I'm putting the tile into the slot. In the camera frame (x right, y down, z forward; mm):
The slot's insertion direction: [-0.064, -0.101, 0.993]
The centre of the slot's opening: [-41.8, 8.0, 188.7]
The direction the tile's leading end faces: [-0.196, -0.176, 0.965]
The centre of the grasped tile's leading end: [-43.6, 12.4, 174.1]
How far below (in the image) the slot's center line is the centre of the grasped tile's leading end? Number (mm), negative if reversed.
3

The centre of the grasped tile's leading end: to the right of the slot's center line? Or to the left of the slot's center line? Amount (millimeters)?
3 mm left

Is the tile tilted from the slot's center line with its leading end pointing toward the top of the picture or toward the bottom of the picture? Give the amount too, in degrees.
4 deg up

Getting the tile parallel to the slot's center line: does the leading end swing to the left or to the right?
right
